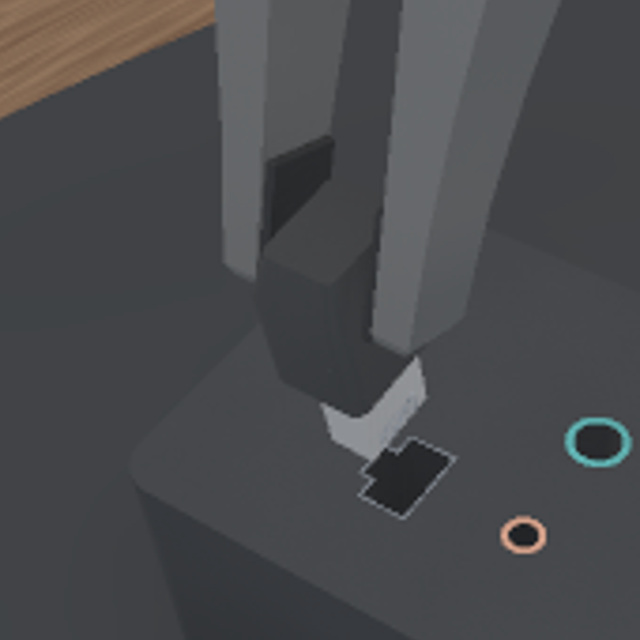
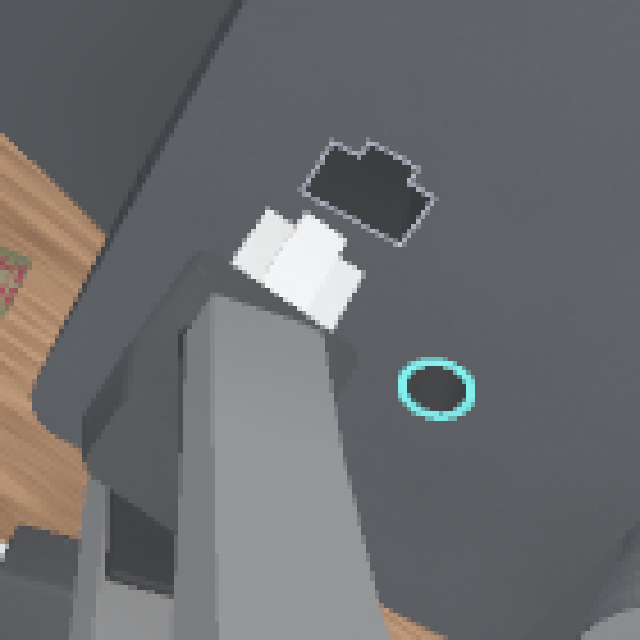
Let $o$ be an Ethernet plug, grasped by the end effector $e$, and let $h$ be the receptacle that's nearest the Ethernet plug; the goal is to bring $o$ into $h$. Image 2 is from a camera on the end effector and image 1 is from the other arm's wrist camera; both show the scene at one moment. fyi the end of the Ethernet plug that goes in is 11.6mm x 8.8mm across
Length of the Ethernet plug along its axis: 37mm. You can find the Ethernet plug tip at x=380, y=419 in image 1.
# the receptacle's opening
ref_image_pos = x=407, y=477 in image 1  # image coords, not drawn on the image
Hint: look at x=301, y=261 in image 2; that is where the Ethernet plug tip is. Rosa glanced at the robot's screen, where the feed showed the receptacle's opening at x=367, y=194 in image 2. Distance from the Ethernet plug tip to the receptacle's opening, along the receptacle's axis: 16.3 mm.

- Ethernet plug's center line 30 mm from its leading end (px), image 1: x=341, y=267
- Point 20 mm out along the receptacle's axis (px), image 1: x=398, y=378
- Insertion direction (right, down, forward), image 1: [-0.01, 0.57, 0.82]
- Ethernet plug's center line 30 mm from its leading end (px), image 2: x=194, y=433
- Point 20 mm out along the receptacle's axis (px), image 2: x=333, y=303
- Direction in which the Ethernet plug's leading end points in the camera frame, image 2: [0.36, -0.57, 0.74]
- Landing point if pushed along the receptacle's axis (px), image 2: x=331, y=174
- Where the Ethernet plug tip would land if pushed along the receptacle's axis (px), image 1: x=388, y=498

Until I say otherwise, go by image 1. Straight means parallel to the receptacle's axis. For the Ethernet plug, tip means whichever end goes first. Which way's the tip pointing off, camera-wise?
Away from the camera.

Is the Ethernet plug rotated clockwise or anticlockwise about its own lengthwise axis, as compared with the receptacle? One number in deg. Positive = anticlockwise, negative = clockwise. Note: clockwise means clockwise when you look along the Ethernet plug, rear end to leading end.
-2

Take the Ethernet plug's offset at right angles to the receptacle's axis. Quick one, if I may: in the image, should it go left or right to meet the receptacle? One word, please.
right

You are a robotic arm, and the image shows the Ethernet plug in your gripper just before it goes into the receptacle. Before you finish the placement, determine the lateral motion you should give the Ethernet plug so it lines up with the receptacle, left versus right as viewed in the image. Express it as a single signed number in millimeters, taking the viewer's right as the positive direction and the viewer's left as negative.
+2.9 mm

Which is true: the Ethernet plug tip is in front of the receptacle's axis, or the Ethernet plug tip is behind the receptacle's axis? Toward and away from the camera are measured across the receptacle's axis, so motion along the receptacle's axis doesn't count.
In front
